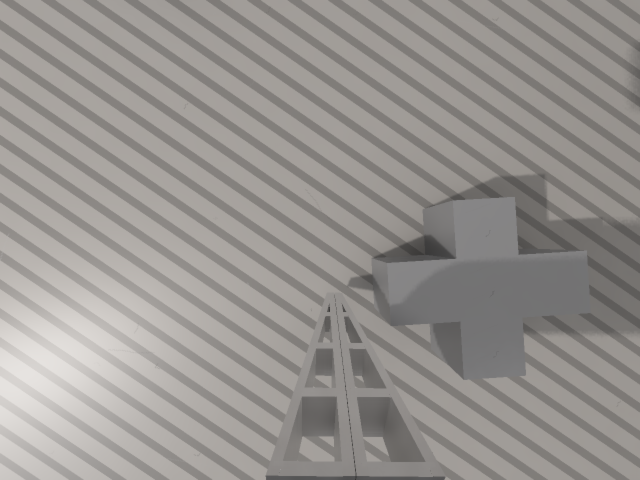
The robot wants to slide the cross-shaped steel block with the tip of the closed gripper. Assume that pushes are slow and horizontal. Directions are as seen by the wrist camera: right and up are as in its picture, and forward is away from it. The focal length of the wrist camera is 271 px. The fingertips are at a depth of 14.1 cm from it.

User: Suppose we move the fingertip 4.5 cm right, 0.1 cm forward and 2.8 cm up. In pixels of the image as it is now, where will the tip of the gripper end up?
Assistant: (419, 243)

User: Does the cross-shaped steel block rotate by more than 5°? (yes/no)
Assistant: yes

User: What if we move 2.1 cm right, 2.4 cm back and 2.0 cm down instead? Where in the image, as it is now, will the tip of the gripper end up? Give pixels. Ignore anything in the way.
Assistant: (385, 354)

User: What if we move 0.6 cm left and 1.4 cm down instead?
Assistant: (322, 323)

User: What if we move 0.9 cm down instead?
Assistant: (334, 314)

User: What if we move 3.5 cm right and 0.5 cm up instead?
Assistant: (401, 285)
